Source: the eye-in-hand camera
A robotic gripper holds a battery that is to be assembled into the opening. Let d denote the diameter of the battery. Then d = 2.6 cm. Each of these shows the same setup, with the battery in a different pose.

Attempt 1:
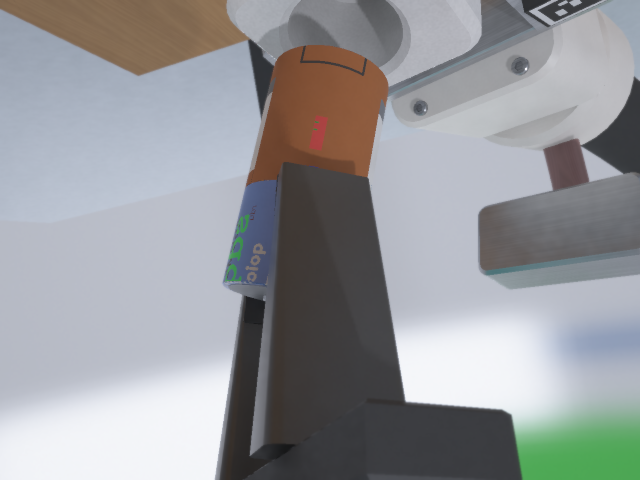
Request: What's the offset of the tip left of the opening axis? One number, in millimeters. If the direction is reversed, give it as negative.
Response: 2.1
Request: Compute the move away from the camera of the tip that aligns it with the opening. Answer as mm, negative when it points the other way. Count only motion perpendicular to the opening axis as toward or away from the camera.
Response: 1.1
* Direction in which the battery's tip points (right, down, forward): [0.18, -0.95, 0.25]

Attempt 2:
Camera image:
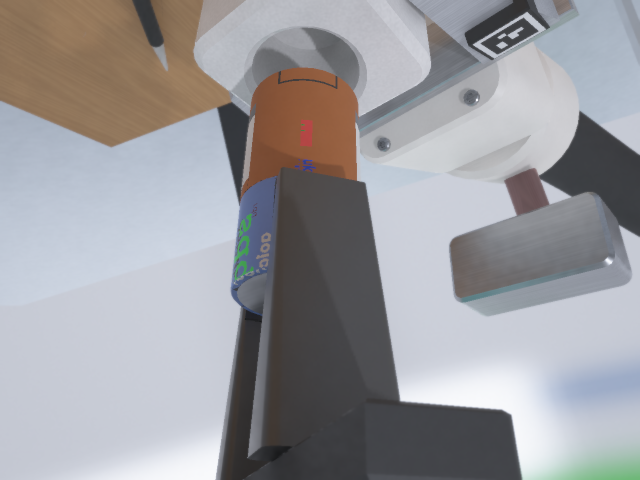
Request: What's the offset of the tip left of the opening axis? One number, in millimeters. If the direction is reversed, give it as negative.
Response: -0.1
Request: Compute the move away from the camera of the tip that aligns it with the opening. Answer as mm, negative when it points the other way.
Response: 0.0
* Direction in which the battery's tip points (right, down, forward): [0.01, -0.86, 0.51]
